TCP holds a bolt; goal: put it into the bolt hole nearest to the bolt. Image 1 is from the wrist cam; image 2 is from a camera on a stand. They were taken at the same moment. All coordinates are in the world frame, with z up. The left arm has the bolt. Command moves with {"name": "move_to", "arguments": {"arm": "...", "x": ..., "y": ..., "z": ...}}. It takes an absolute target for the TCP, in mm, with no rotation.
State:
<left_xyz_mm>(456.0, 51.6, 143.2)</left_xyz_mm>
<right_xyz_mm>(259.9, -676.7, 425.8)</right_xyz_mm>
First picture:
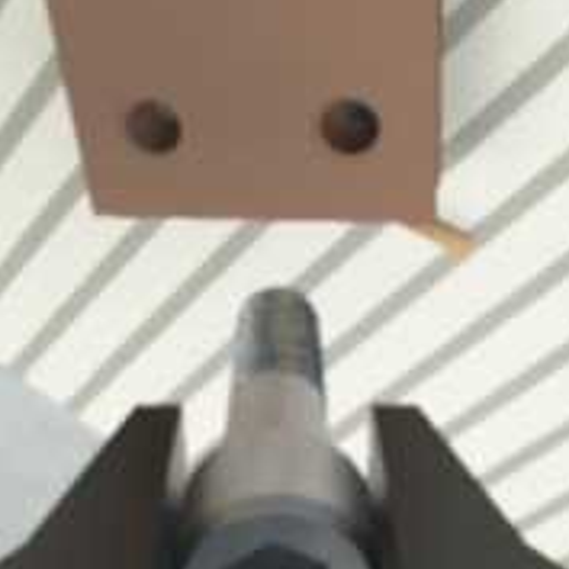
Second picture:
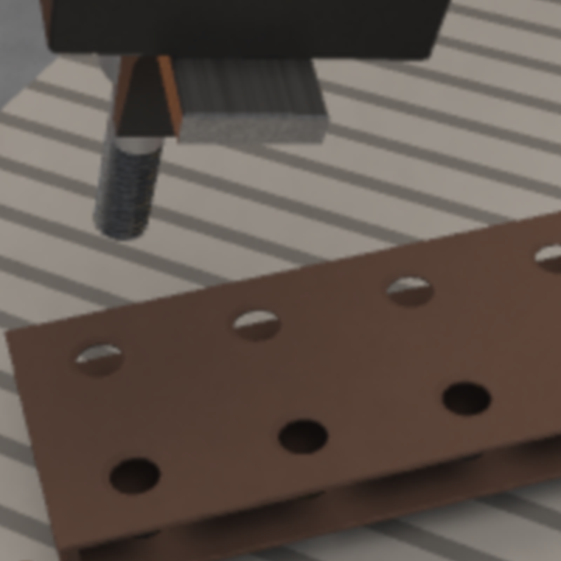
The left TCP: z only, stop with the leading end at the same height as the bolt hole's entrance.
{"name": "move_to", "arguments": {"arm": "left", "x": 456.0, "y": 51.6, "z": 66.4}}
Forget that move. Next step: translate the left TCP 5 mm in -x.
{"name": "move_to", "arguments": {"arm": "left", "x": 451.0, "y": 51.6, "z": 143.2}}
